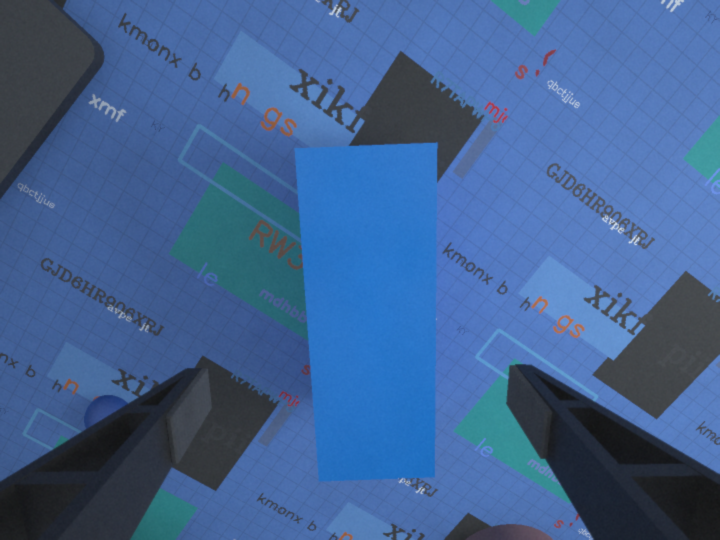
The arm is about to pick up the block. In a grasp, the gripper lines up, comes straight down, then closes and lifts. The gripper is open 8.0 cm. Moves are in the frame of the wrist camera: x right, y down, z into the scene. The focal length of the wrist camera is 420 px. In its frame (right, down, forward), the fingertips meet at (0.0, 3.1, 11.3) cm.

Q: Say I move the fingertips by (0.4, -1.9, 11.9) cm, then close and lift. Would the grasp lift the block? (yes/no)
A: yes

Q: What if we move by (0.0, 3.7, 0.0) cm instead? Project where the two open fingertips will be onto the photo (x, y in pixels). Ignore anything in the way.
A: (210, 526) and (507, 522)

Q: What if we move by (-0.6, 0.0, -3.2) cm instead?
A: (121, 434) and (535, 429)

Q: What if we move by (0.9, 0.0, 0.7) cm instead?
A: (251, 381) and (531, 377)

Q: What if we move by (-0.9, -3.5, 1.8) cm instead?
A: (203, 259) and (459, 256)
